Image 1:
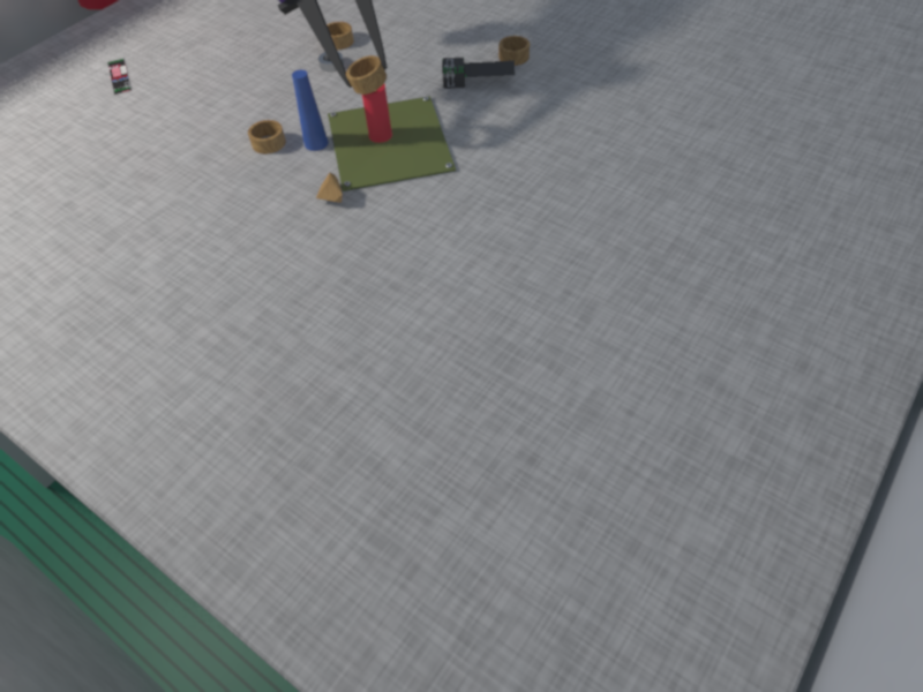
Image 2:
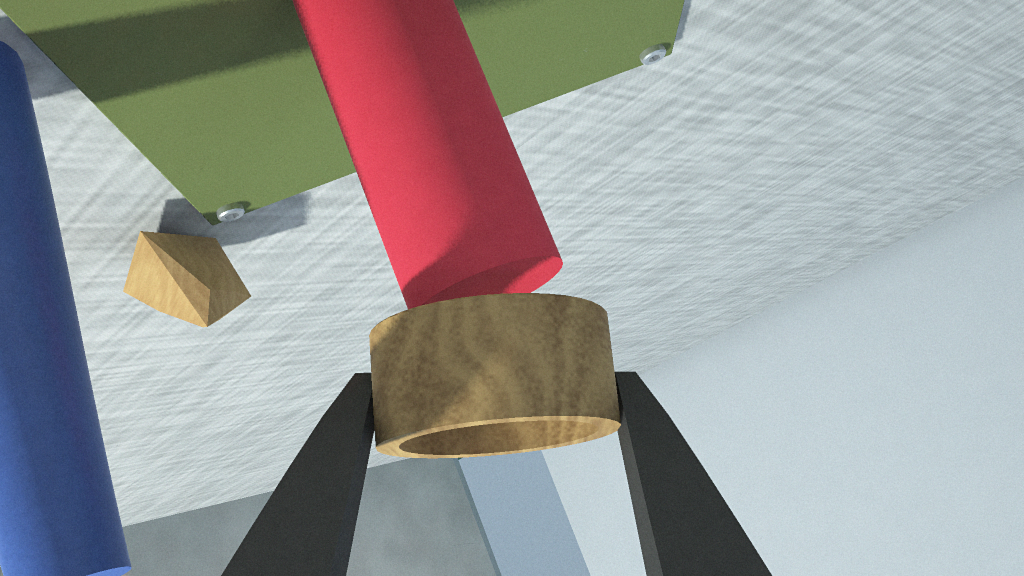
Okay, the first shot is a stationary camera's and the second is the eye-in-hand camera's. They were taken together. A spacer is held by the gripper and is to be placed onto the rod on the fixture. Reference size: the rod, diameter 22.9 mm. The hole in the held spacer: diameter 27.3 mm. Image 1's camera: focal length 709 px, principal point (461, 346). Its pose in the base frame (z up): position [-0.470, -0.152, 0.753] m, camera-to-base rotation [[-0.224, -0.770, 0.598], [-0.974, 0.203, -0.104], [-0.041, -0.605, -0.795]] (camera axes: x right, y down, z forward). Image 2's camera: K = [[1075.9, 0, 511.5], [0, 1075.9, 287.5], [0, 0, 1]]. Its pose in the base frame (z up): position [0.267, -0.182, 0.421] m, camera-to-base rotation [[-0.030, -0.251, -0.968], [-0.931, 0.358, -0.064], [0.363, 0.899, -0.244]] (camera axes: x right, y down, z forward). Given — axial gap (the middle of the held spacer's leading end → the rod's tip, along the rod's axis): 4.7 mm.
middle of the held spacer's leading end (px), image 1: (370, 82)
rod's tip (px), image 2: (488, 292)
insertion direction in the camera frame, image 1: [0.04, 0.61, 0.80]
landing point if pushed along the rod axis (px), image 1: (371, 86)
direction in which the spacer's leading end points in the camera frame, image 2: [-0.09, -0.96, 0.28]
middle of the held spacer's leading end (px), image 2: (488, 326)
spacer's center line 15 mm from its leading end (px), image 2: (498, 432)
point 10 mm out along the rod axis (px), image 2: (513, 357)
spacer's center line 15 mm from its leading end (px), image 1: (363, 68)
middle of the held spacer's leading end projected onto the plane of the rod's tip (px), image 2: (477, 296)
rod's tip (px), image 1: (372, 86)
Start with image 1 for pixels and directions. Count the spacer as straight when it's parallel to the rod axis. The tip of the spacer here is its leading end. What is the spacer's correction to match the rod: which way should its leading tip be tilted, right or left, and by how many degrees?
Left, 16 degrees
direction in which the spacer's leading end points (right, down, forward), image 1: [0.31, 0.55, 0.78]
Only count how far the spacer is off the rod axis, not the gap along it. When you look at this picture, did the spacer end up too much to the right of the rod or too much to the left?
left
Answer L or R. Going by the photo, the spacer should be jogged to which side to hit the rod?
R
